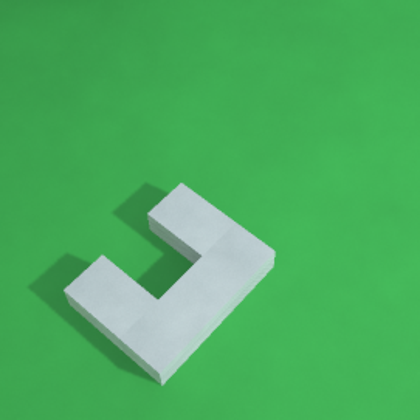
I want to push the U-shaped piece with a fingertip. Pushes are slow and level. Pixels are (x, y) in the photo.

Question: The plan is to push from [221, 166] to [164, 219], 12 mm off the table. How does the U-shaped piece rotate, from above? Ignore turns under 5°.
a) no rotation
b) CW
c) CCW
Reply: c
